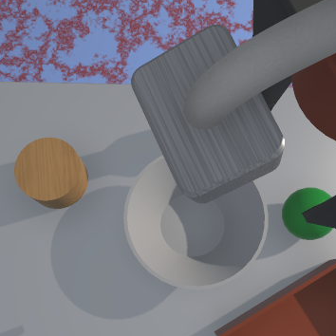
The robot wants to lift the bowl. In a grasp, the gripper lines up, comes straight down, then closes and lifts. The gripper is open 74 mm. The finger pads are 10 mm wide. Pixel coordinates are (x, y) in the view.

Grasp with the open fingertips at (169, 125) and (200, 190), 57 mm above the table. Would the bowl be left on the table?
Yes
